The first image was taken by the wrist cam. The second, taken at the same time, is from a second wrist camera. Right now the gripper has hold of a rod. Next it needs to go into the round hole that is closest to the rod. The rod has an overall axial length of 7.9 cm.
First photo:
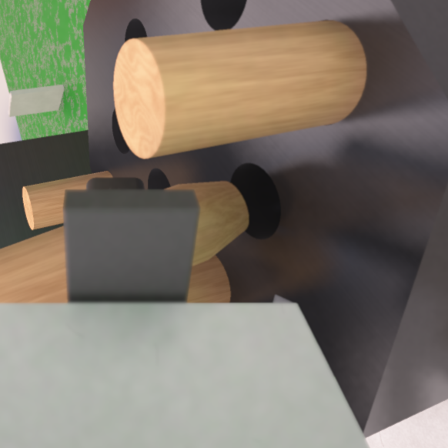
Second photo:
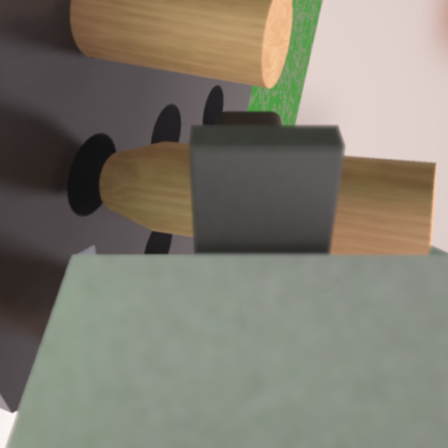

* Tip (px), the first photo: [232, 206]
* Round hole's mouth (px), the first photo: [253, 201]
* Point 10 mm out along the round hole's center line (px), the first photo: [224, 208]
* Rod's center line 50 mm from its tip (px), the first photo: [72, 268]
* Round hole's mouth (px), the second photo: [93, 174]
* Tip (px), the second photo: [117, 180]
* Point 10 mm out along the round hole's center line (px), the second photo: [125, 182]
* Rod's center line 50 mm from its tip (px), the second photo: [299, 201]
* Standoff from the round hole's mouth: 8 mm
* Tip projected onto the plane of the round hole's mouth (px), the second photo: [93, 174]
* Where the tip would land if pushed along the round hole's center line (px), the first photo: [253, 201]

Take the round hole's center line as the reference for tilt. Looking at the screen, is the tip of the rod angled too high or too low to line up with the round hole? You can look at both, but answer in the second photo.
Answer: Too low

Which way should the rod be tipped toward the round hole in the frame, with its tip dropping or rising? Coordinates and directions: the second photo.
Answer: rising

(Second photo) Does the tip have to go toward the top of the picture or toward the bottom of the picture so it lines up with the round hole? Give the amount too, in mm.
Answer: 0 mm

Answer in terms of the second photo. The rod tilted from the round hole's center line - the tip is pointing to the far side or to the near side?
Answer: Far side

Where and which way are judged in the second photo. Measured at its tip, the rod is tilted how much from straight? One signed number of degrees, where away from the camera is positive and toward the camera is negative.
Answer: +6°
